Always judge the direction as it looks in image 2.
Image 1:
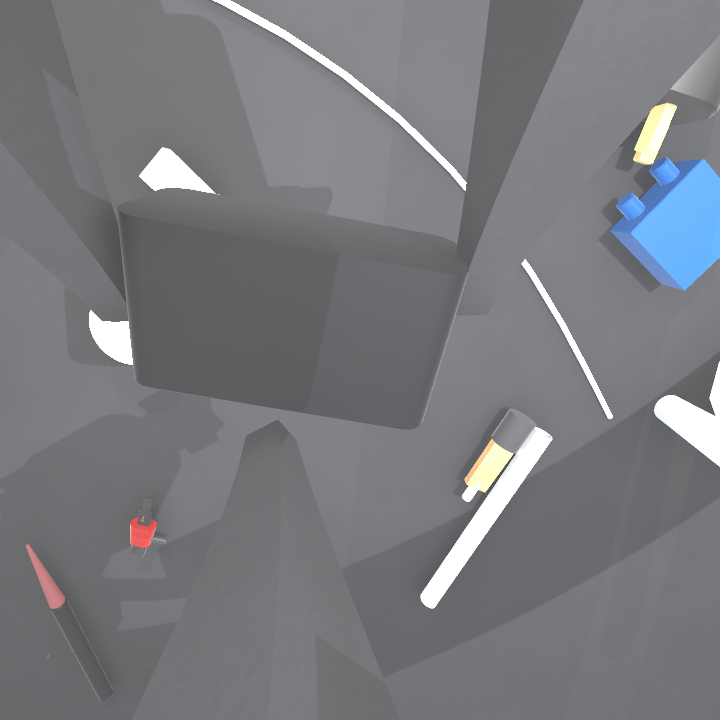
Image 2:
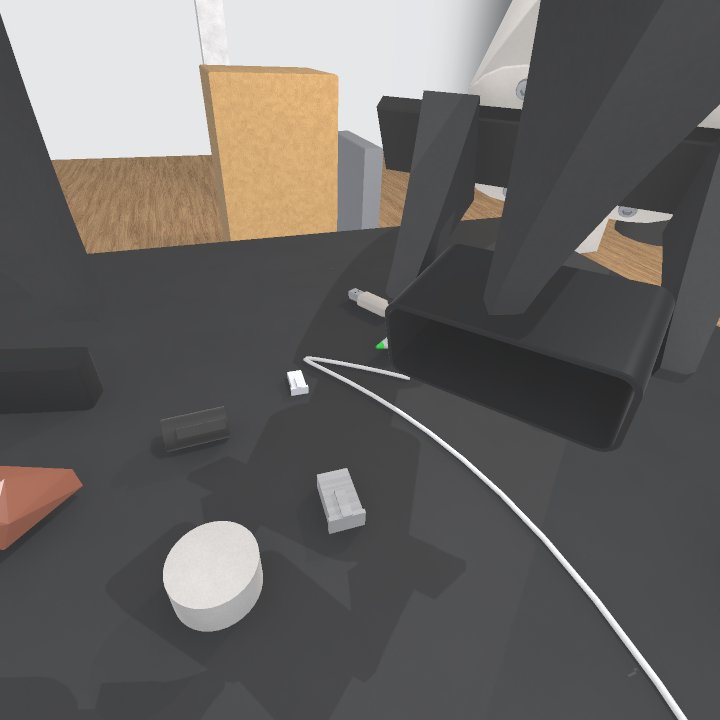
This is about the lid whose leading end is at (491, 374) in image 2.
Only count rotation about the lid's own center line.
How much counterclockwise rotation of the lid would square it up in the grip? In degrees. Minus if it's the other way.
-6
